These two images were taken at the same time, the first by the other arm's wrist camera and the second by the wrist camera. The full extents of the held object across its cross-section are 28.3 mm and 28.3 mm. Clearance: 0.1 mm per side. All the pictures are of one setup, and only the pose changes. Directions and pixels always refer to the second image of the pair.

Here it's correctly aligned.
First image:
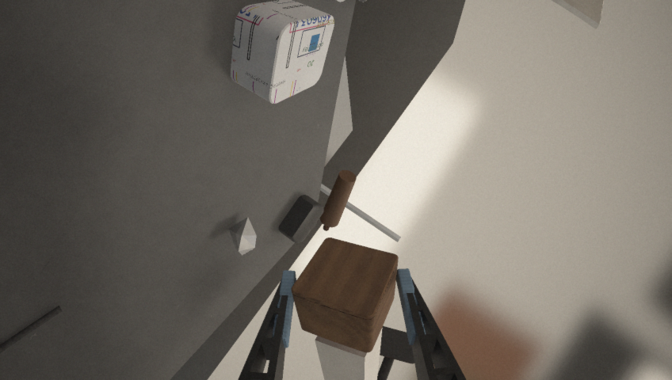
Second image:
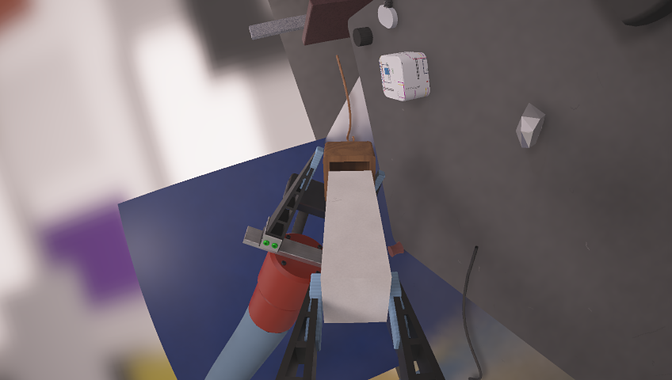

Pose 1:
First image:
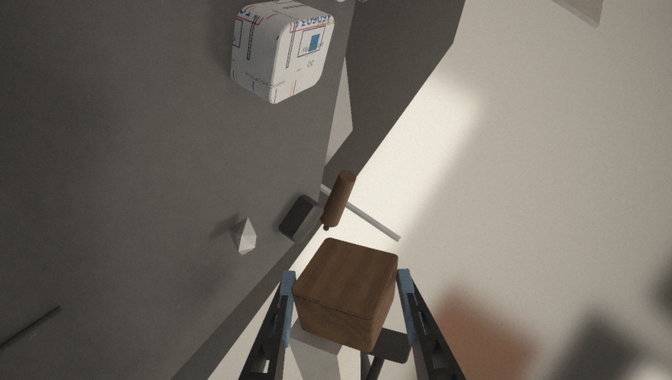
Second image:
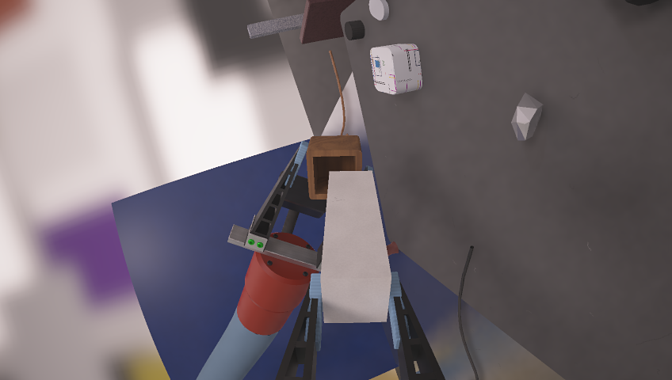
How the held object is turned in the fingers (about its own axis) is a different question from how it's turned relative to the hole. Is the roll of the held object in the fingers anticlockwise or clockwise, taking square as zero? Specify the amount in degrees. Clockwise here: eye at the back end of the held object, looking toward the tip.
0 degrees

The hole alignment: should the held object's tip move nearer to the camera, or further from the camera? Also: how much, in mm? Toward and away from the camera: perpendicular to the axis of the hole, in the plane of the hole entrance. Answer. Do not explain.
Nearer, 8.3 mm

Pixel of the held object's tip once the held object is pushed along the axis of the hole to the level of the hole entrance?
(350, 186)

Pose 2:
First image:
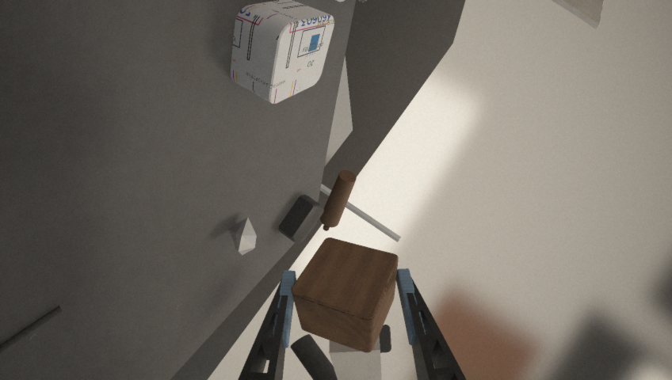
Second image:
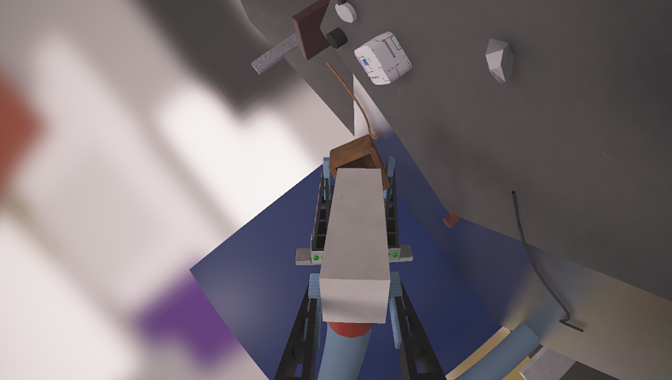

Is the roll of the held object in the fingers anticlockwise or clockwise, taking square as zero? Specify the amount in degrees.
0 degrees

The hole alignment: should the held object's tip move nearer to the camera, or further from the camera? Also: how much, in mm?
Further, 5.4 mm

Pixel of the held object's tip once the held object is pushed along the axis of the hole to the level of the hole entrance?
(357, 170)

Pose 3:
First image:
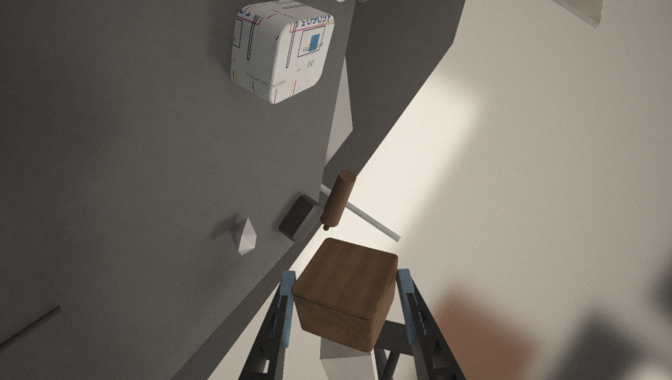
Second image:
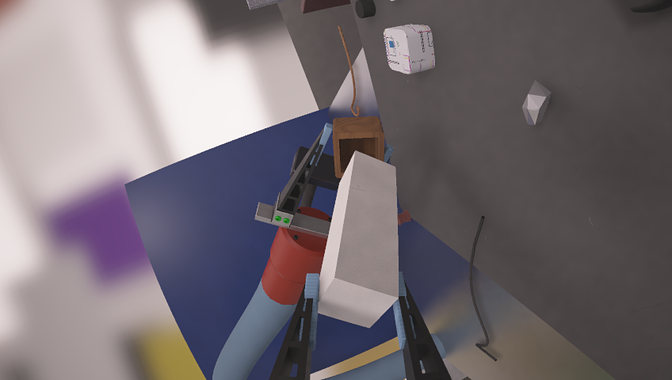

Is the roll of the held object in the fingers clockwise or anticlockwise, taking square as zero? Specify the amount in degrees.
Clockwise, 22 degrees

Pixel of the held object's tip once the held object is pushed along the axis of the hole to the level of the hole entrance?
(363, 155)
